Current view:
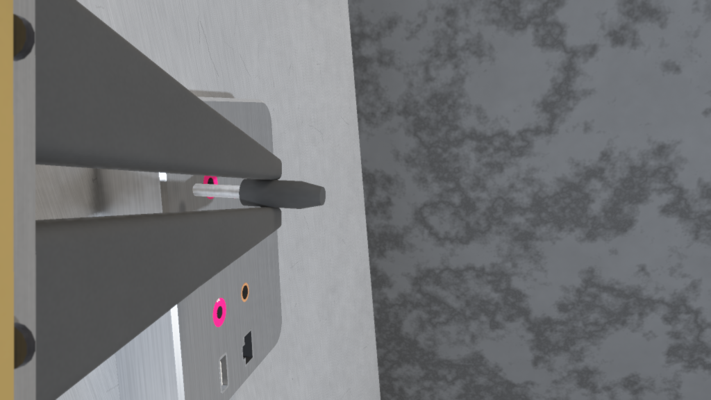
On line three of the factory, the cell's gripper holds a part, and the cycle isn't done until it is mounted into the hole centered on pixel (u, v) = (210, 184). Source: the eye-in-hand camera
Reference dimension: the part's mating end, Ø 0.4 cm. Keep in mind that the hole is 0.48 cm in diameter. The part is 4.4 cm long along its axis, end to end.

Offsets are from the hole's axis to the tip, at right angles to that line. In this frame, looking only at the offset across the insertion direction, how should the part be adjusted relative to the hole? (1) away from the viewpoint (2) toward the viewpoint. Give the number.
1
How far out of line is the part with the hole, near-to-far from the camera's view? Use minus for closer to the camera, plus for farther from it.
-18.9 mm
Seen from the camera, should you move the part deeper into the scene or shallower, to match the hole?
Deeper
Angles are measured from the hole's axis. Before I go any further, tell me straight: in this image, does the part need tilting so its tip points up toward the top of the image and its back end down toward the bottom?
No
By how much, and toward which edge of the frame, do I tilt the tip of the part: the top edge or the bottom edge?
2.3° toward the bottom edge
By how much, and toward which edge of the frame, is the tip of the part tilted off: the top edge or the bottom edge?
2.3° toward the top edge
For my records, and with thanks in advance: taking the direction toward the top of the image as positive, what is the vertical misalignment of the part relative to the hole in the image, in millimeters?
-1.9 mm
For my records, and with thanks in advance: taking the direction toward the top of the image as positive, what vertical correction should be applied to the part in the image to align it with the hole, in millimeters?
+1.9 mm
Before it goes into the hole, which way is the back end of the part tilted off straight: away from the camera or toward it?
The back end is tilted 3.2° toward the camera.
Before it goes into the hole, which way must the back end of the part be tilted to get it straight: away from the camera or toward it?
The back end must be tilted 3.2° away from the camera.
